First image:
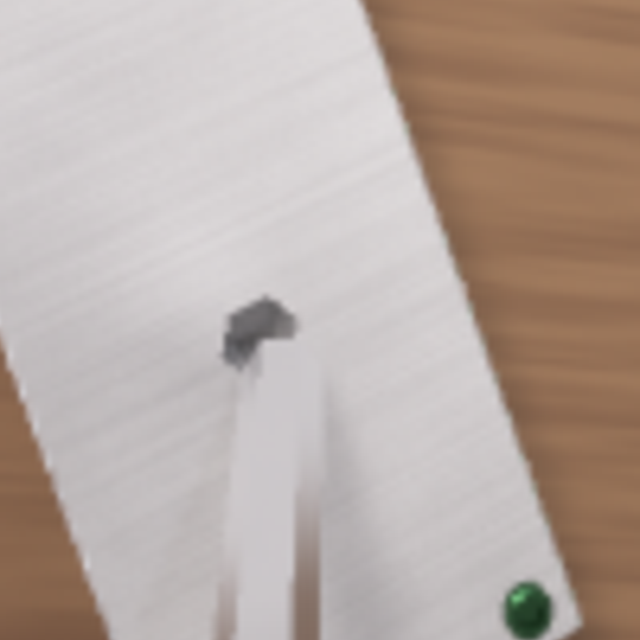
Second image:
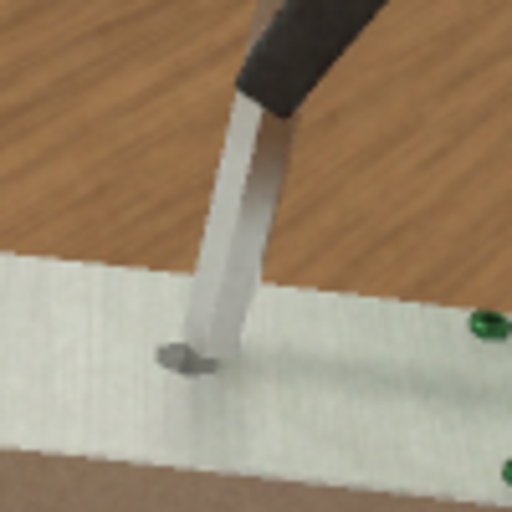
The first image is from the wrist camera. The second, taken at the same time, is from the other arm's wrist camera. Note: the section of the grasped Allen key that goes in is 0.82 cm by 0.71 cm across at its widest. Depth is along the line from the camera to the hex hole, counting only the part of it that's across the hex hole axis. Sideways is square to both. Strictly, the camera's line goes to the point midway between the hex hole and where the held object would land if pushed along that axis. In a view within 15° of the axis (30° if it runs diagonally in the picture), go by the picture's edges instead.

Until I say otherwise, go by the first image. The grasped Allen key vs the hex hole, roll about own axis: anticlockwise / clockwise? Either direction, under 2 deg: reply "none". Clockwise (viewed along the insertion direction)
clockwise

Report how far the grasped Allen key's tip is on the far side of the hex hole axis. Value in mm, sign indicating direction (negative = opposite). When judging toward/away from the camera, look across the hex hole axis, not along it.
2.9

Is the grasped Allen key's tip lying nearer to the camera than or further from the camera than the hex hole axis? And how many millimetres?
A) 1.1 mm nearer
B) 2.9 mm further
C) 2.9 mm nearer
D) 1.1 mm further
B

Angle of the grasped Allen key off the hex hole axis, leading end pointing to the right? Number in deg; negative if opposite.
17
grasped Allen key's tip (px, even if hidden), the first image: [282, 369]
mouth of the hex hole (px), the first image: [259, 337]
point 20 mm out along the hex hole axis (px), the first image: [309, 427]
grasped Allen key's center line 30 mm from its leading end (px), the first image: [270, 577]
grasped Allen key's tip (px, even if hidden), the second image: [212, 339]
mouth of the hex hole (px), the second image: [187, 358]
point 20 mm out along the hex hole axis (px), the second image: [210, 211]
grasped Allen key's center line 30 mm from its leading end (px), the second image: [257, 157]
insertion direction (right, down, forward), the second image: [-0.06, 0.81, 0.58]
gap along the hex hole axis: 2.6 mm
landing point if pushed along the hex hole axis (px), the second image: [209, 358]
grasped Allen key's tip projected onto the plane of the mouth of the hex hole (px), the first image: [276, 358]

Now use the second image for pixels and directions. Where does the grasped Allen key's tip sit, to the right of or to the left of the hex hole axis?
right

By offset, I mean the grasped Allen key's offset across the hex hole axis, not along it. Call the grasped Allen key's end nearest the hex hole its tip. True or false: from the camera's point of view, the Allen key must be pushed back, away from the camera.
False

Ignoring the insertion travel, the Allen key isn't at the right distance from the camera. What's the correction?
Bring it closer to the camera.
